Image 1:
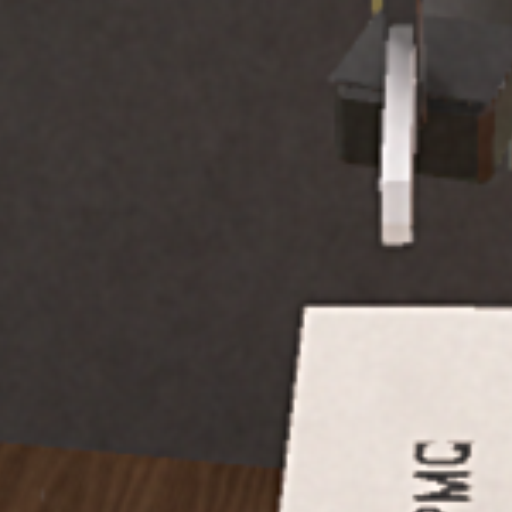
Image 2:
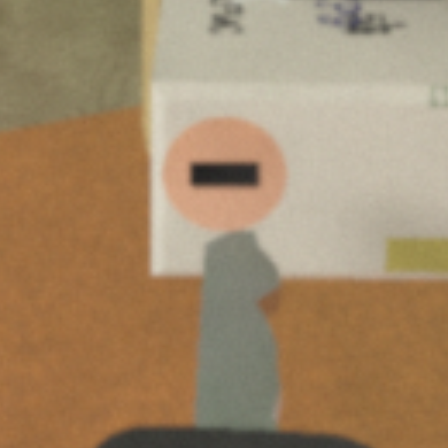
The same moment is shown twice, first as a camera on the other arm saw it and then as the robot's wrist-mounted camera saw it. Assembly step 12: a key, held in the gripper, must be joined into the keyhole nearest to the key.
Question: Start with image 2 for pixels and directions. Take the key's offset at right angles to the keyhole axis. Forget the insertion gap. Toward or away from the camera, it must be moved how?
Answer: Away from the camera
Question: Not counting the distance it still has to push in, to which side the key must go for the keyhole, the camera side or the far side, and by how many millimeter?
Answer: To the far side, 3.9 mm.
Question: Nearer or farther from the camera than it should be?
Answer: nearer
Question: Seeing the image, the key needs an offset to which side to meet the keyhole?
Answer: The left
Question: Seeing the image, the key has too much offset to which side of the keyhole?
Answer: The right
